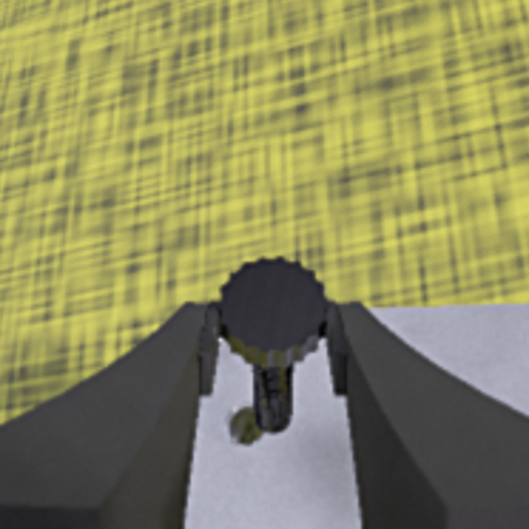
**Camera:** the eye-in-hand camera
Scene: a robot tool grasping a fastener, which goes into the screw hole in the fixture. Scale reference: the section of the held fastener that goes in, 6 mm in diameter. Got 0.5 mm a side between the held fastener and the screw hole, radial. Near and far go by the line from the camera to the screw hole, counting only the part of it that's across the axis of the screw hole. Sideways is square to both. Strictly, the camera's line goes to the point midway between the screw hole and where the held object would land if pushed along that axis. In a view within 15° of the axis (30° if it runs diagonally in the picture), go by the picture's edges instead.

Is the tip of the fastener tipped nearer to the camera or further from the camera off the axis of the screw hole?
Further
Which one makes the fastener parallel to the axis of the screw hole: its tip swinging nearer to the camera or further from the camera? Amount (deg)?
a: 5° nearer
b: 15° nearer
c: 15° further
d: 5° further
b
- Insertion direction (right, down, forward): [0.38, 0.56, 0.74]
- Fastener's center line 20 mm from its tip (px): (273, 360)
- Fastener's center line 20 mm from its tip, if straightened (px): (219, 366)
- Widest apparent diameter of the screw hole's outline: 42 px
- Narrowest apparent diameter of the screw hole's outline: 35 px
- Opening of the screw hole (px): (246, 423)
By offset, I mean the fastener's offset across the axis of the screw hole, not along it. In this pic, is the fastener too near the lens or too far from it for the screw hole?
Too near
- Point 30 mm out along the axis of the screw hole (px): (164, 348)
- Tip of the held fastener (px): (273, 418)
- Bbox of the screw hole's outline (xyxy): [227, 404, 265, 442]
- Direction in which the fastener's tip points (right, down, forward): [0.00, 0.62, 0.79]
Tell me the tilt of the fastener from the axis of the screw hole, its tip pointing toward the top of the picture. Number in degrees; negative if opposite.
-17
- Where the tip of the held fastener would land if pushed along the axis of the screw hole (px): (295, 439)
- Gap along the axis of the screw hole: 9.4 mm
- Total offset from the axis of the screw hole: 9.6 mm
